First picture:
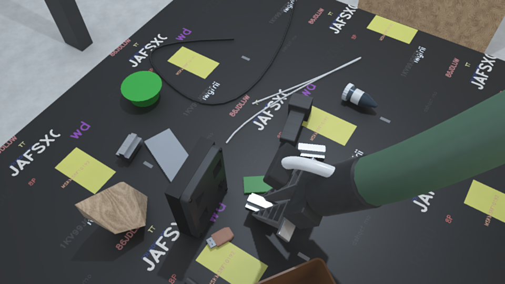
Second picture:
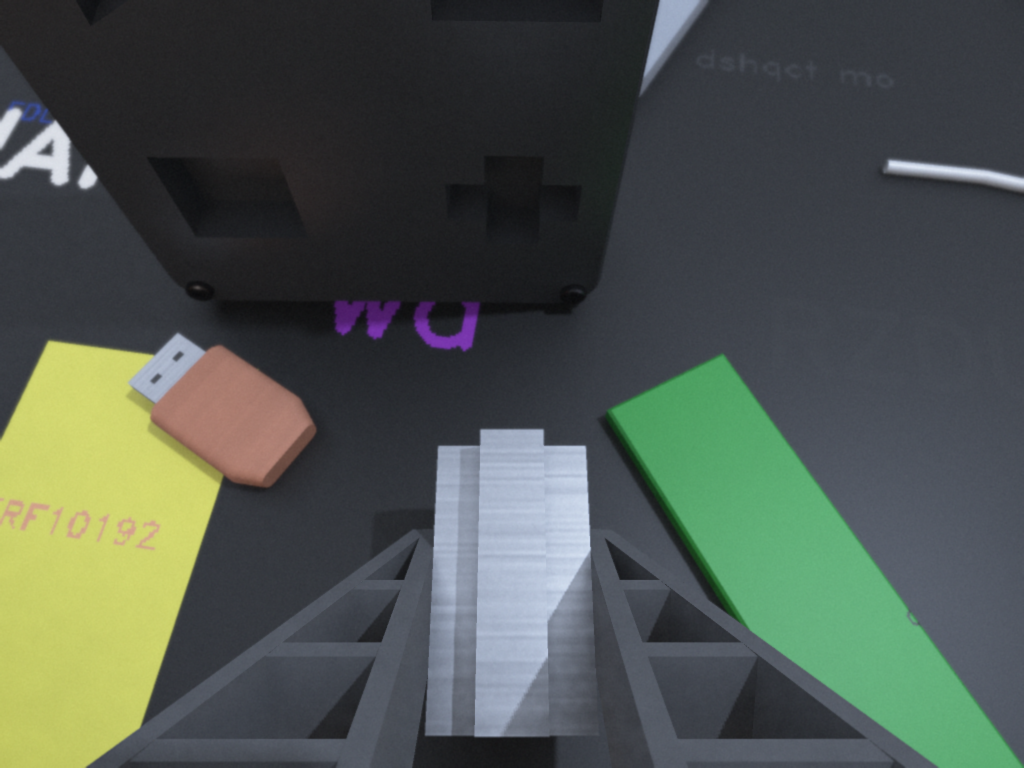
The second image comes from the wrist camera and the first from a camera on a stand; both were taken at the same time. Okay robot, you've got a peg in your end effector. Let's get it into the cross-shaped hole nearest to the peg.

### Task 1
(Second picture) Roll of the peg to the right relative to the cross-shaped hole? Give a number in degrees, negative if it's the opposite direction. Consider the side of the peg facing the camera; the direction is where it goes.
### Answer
-1
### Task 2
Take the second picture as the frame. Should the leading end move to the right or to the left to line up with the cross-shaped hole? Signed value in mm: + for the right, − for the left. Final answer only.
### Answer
0.0
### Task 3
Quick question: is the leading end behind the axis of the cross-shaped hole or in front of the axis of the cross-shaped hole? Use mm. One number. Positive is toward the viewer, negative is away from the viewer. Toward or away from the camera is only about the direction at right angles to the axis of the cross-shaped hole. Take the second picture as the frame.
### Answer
-9.0
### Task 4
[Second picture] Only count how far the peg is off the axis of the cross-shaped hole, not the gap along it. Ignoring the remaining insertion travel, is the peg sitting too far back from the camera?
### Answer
Yes.
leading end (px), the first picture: (248, 201)
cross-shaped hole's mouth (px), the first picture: (220, 186)
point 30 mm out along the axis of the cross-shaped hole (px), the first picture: (239, 194)
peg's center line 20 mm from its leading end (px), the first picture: (261, 206)
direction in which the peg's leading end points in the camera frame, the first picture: [-0.91, -0.33, 0.25]
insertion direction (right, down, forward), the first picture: [-0.91, -0.33, 0.26]
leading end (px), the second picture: (512, 455)
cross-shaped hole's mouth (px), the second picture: (513, 203)
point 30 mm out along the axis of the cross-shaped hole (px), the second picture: (512, 350)
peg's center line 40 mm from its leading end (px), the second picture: (512, 723)
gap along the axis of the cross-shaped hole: 44.8 mm
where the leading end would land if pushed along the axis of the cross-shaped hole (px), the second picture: (512, 234)
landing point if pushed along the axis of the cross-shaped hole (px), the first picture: (220, 190)
